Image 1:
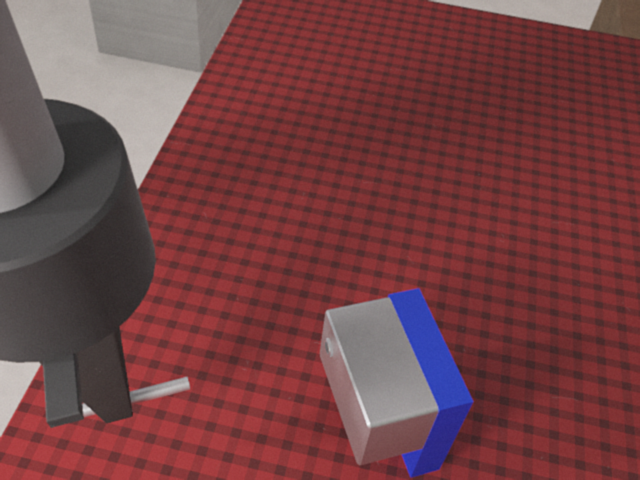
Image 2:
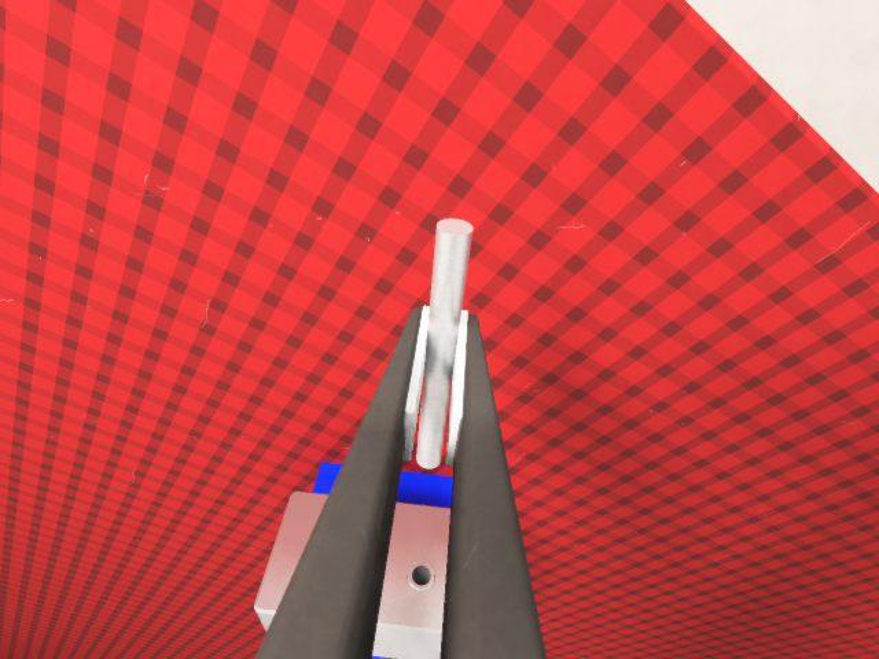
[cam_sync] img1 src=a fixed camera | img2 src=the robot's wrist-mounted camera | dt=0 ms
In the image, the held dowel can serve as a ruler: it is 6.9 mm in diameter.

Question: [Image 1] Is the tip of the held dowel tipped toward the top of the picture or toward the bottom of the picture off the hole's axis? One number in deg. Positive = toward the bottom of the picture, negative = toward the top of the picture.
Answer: -2
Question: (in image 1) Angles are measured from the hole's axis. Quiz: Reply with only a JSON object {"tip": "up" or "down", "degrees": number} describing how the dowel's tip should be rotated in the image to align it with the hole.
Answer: {"tip": "down", "degrees": 2}
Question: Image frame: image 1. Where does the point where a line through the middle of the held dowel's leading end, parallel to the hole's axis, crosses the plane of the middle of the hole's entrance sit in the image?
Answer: (327, 351)
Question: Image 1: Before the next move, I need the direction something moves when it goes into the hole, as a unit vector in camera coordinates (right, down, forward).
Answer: [0.95, -0.17, 0.24]
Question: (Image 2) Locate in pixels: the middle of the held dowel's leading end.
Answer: (428, 458)
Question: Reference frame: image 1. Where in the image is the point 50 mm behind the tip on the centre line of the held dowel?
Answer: (93, 407)
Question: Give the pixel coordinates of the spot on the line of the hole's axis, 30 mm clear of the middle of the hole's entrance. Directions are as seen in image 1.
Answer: (274, 359)
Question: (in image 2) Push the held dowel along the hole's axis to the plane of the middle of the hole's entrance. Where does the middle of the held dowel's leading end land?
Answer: (416, 572)
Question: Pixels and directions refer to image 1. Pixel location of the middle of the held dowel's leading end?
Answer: (188, 382)
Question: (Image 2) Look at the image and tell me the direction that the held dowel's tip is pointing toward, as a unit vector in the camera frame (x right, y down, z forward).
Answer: [-0.08, 0.79, 0.61]
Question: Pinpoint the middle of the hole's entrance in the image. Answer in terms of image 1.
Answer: (326, 348)
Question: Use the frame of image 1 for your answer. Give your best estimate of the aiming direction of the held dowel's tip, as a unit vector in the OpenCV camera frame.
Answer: [0.96, -0.22, 0.18]
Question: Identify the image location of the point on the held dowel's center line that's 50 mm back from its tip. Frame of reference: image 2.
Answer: (445, 312)
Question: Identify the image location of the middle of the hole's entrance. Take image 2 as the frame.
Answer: (421, 575)
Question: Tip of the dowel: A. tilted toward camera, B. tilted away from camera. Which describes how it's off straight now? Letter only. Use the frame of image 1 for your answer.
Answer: A
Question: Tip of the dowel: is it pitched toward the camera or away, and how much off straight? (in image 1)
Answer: Toward, 4°
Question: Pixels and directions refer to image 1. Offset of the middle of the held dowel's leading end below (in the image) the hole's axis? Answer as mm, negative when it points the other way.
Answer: +2.2
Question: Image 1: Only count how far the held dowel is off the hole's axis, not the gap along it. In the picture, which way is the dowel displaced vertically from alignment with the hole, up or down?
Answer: Down
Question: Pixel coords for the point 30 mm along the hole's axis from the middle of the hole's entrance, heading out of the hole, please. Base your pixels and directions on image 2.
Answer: (425, 540)
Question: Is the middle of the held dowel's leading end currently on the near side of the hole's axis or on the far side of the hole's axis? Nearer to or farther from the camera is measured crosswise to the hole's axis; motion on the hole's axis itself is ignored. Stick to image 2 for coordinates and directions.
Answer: Far side
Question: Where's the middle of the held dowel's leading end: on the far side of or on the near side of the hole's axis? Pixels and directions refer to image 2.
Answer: Far side
